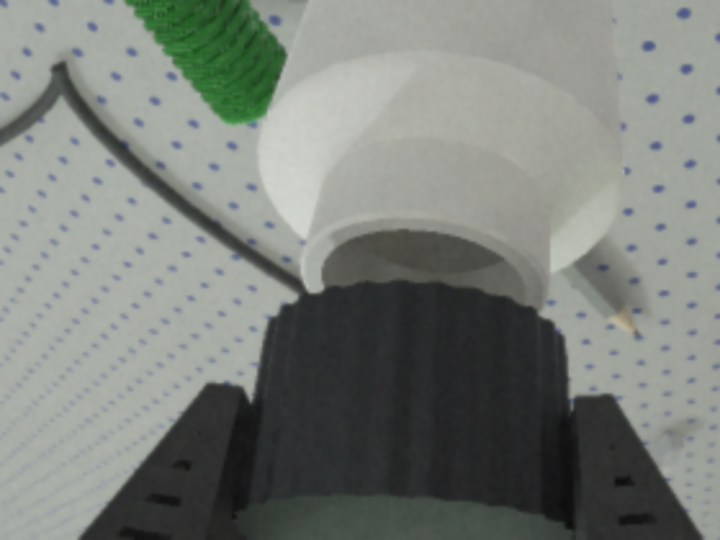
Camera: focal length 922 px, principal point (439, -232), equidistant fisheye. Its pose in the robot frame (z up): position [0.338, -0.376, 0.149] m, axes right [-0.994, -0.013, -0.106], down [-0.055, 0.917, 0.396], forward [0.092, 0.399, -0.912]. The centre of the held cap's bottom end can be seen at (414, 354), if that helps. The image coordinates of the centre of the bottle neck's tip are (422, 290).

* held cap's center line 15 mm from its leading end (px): (408, 465)
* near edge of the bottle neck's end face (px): (433, 220)
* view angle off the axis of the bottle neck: 56 degrees
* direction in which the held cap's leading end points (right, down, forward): [0.03, -0.45, 0.89]
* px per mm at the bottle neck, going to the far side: 4.3
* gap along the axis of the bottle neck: 7.5 mm
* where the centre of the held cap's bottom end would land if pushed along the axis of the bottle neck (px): (422, 304)

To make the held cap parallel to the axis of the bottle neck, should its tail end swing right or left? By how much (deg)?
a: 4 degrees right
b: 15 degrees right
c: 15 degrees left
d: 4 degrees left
d

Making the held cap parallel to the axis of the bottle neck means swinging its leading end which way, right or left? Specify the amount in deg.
4 degrees right

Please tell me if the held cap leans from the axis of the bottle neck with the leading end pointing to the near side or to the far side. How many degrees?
3 degrees to the near side

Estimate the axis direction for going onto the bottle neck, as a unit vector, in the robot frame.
[0.00, 0.00, -1.00]

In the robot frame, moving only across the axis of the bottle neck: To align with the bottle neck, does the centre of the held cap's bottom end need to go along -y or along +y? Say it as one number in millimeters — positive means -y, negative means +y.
3.3

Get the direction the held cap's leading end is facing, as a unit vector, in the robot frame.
[0.07, -0.06, -1.00]

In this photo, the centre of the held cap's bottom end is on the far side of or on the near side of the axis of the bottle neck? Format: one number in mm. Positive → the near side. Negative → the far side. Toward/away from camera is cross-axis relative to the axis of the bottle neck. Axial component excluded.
-3.3

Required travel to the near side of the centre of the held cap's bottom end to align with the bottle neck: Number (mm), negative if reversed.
3.3

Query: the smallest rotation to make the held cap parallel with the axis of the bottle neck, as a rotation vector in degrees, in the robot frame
[3, 4, 0]

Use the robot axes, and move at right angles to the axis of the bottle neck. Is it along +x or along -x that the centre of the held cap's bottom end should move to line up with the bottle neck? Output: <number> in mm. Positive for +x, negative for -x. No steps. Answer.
0.0
